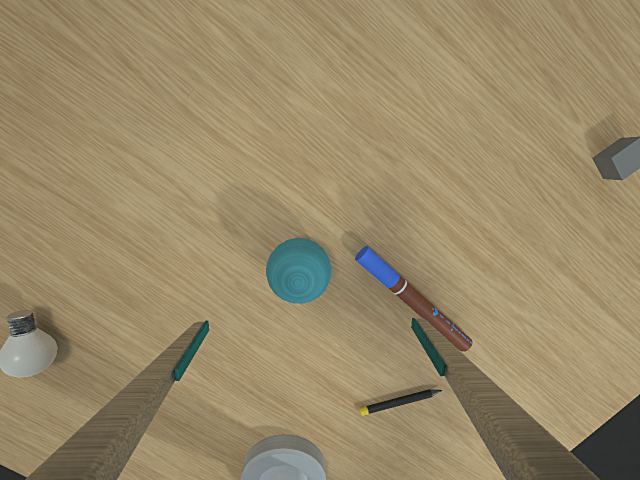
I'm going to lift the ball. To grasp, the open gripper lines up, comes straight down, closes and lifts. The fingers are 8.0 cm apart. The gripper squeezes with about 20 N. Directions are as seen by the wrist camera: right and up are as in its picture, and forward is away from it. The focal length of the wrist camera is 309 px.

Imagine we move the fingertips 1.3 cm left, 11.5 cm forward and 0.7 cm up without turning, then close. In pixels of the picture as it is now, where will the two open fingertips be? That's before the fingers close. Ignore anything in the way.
[246, 274] and [350, 273]

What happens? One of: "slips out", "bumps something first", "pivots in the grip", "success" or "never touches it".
slips out

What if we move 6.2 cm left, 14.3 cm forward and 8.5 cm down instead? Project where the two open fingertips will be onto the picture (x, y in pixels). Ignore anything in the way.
[196, 378] and [290, 376]

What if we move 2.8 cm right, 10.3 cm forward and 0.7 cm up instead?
[299, 276] and [408, 275]

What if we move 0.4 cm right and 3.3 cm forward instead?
[241, 307] and [400, 305]

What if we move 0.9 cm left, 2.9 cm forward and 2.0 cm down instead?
[212, 349] and [376, 346]
